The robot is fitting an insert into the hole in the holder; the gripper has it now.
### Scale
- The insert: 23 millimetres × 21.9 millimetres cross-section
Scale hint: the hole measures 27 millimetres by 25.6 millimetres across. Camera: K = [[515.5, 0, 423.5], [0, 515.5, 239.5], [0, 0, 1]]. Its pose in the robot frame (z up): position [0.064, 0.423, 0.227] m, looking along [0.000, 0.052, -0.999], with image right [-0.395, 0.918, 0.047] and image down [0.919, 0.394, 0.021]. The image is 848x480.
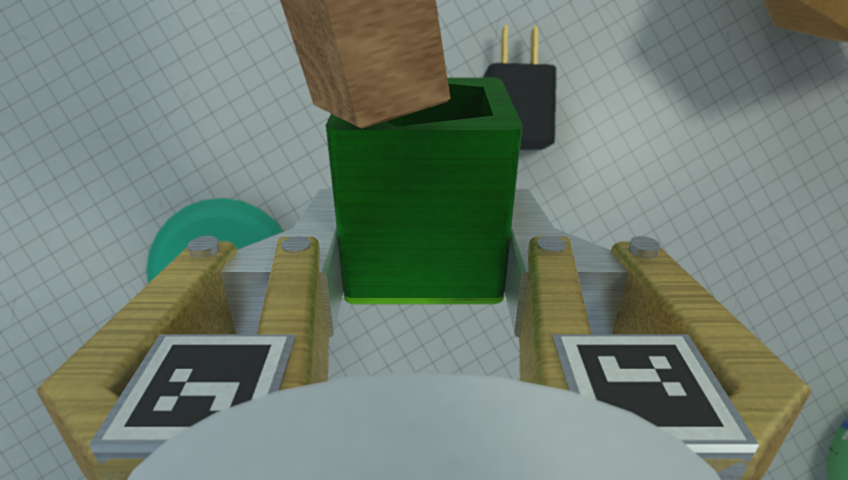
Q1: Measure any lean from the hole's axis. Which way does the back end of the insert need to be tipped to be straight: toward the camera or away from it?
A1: The back end needs to be tipped away from the camera.

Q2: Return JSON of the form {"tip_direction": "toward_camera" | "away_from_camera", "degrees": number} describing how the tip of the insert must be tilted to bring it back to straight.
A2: {"tip_direction": "toward_camera", "degrees": 5.1}

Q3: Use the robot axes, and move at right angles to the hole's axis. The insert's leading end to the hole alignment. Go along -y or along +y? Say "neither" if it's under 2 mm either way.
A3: +y

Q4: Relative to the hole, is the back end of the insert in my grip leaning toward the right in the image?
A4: No

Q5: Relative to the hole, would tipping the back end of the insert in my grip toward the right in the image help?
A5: Yes

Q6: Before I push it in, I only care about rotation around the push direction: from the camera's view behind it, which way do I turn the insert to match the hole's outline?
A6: Clockwise

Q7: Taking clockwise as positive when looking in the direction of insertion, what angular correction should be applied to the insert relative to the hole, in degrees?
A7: 1.5°

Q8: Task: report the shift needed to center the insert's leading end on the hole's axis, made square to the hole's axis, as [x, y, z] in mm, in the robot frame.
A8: [-6.6, 3.9, -7.1]

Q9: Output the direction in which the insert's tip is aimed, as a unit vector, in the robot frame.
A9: [0.65, 0.49, -0.58]

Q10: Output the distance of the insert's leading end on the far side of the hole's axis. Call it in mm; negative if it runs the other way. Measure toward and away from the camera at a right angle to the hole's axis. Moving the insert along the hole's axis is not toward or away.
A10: -8

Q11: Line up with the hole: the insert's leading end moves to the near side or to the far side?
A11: far side

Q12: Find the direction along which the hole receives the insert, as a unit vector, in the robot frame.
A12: [0.78, 0.36, -0.52]
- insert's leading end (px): (387, 95)
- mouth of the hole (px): (423, 100)
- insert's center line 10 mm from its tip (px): (373, 31)
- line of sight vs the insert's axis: 68.8°
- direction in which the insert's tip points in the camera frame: [0.17, 0.78, 0.61]
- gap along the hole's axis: 3 mm
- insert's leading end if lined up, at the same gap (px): (423, 80)
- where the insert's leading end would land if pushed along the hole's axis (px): (388, 116)
